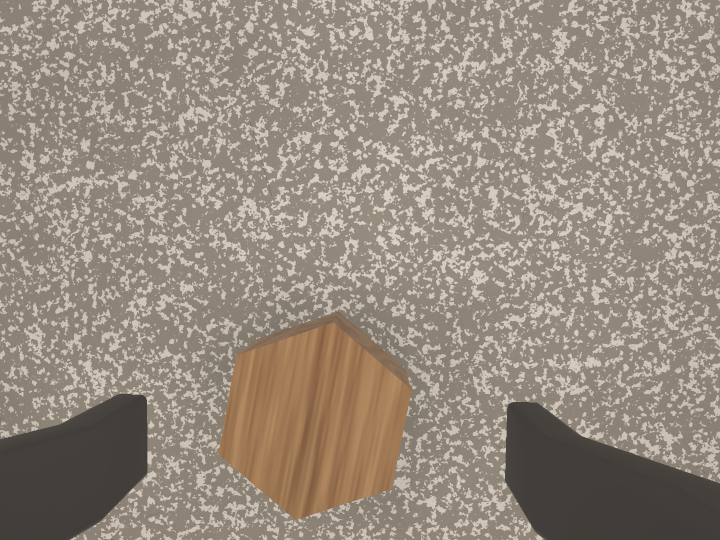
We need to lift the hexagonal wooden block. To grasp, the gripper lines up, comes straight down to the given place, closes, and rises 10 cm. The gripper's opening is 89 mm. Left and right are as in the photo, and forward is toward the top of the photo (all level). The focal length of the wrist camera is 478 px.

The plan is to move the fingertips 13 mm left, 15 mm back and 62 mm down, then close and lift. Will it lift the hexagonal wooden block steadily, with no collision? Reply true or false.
true

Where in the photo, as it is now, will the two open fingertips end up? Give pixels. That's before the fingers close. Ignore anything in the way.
[188, 409] and [422, 414]

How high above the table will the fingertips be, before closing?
8 mm

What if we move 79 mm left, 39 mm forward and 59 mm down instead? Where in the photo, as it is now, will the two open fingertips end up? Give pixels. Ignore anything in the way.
[8, 267] and [246, 270]

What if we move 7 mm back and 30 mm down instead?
[192, 420] and [478, 427]

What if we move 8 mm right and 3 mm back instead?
[181, 450] and [540, 458]

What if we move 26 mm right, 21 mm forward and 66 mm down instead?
[293, 315] and [526, 319]
